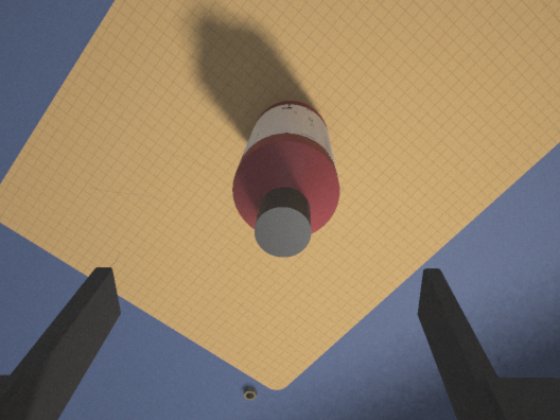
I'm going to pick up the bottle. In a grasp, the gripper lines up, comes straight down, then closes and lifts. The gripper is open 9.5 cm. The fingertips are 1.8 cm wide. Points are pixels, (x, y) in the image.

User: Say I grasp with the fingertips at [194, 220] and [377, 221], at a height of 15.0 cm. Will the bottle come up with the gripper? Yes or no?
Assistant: Yes
